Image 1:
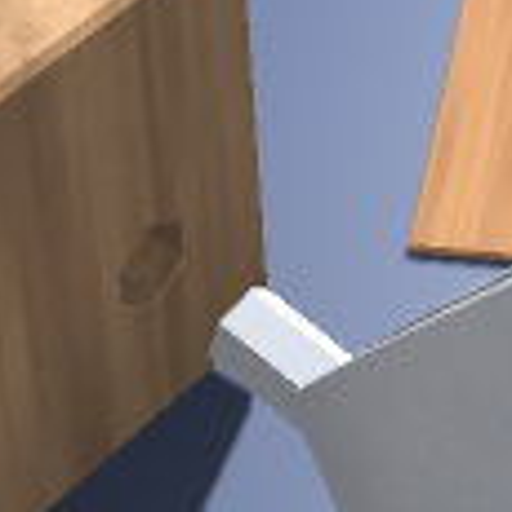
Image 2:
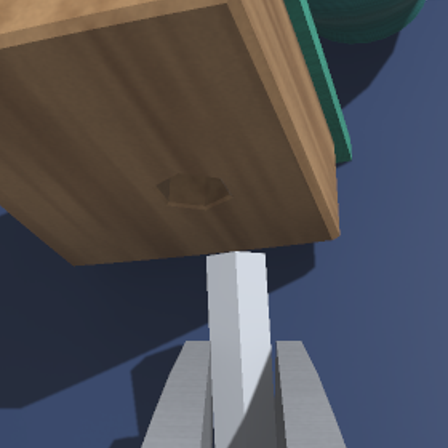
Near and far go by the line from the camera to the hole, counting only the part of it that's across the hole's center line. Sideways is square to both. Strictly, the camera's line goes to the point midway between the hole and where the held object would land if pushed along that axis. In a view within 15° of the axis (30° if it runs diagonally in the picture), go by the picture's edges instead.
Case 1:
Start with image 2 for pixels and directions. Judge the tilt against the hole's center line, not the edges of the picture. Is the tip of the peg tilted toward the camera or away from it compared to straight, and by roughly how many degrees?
Toward the camera, 10°
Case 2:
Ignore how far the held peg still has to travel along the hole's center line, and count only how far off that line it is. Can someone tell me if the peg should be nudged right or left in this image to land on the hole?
It should be nudged left.
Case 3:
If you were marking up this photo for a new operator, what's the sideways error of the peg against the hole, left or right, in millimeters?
Right, 7.0 mm
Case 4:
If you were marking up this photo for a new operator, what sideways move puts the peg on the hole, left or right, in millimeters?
Left, 7.0 mm
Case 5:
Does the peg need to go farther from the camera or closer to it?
Closer to the camera, by 6.2 mm.
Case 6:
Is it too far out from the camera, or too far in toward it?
Too far out from the camera, 6.2 mm.
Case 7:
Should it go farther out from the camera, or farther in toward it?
Farther in toward the camera, 6.2 mm.
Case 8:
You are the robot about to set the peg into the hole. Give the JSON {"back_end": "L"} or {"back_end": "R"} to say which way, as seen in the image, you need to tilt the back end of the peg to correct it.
{"back_end": "L"}
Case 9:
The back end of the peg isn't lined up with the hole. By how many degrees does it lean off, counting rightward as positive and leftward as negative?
+4°
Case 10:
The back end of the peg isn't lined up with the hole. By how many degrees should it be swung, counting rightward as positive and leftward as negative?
-4°
